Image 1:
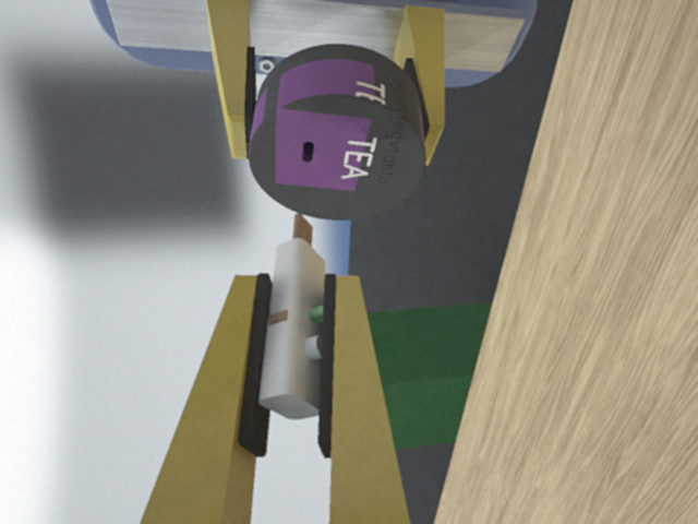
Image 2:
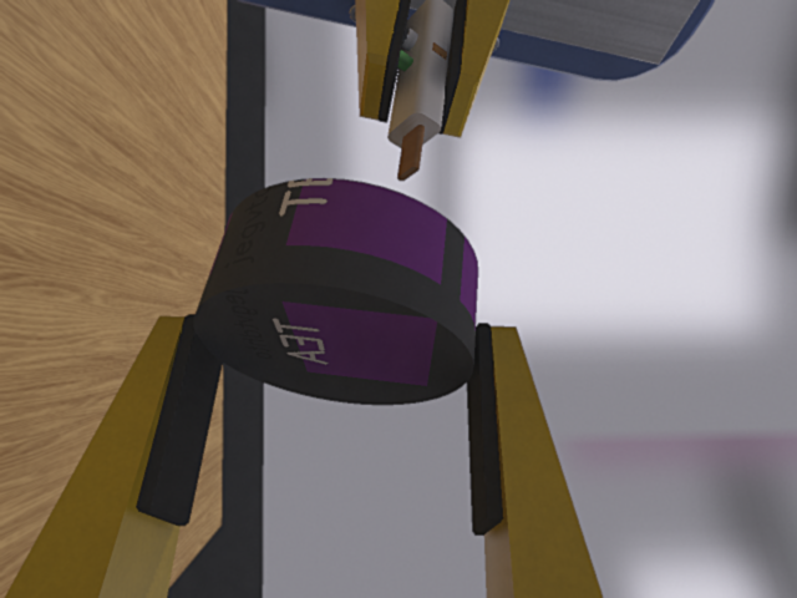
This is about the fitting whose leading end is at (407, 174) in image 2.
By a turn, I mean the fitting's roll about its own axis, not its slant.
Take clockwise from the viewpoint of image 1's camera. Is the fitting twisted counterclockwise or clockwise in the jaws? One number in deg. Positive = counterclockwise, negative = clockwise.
29

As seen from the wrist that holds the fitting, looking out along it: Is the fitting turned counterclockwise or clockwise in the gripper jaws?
Counterclockwise
